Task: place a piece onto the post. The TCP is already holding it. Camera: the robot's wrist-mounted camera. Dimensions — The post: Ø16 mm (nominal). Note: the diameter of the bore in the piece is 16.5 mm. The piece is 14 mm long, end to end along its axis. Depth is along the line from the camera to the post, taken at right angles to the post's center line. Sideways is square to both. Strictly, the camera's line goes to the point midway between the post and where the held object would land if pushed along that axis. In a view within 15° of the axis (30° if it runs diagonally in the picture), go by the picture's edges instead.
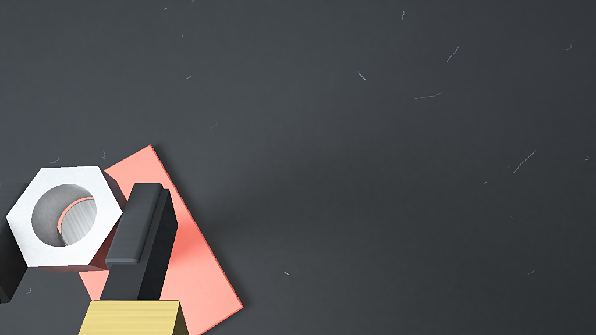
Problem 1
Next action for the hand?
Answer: It's lined up and straight, so slide it straight on.

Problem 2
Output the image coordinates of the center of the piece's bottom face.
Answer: (86,225)

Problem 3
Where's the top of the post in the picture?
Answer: (87,225)

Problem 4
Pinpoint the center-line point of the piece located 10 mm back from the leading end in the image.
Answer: (70,217)

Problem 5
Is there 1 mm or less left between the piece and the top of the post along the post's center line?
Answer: yes

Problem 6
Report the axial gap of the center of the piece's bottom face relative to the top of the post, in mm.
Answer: 0.2 mm

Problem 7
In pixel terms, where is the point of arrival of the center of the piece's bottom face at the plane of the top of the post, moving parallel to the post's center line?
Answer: (86,225)

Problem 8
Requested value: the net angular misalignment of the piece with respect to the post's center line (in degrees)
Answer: 0°

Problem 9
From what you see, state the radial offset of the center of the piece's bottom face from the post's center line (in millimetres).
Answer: 0.2 mm
